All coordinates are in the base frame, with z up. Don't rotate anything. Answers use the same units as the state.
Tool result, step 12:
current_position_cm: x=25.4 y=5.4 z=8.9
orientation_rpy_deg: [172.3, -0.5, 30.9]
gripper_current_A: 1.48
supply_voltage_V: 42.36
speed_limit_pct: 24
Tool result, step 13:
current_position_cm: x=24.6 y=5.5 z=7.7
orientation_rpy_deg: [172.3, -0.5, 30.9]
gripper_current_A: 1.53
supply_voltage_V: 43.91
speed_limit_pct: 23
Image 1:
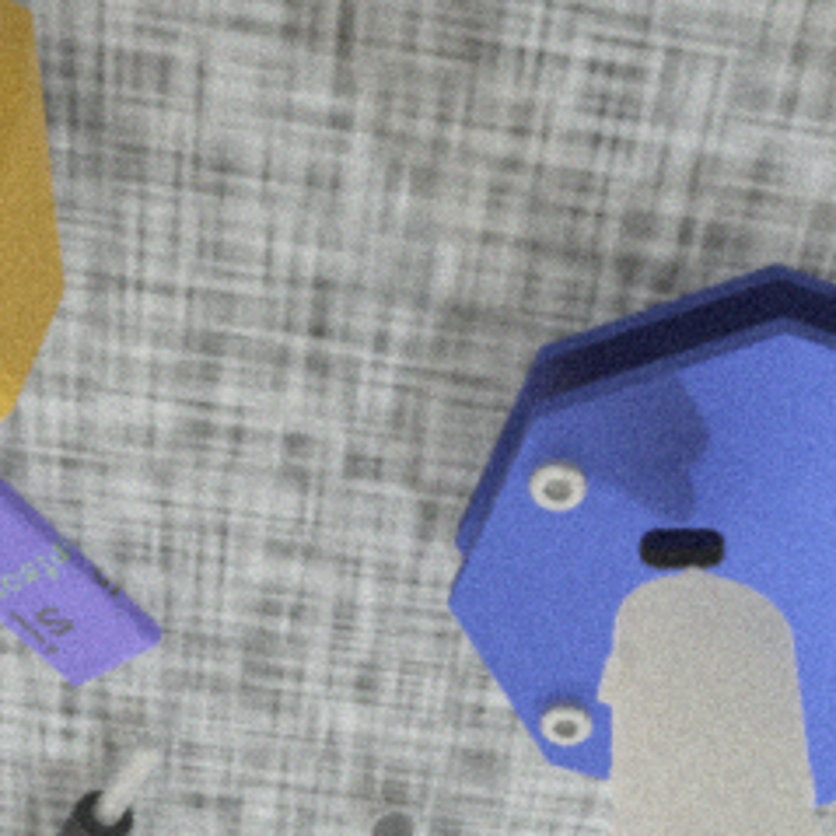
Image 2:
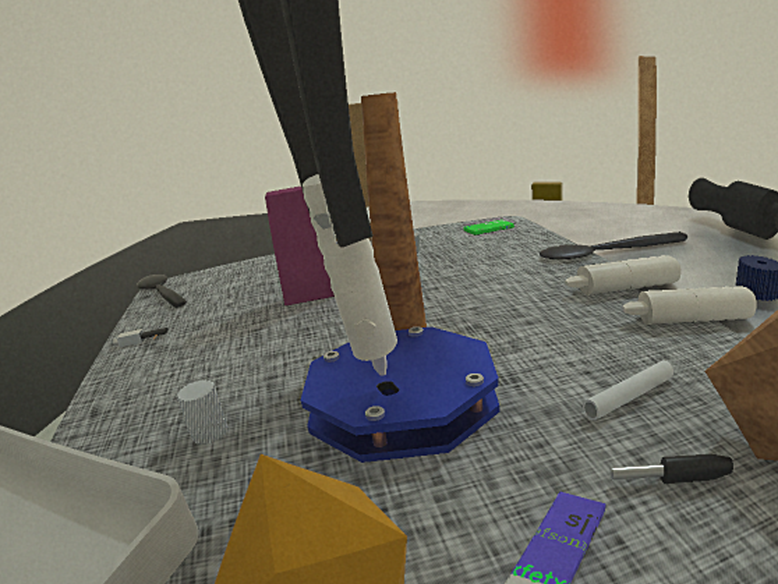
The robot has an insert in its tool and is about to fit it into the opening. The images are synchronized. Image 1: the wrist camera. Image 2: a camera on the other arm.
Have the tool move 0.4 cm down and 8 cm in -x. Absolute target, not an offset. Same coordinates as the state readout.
x=16.6 y=5.5 z=7.3
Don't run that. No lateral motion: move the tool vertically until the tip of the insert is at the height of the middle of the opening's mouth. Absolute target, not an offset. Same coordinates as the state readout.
x=24.6 y=5.5 z=7.1
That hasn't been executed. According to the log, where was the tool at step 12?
x=25.4 y=5.4 z=8.9
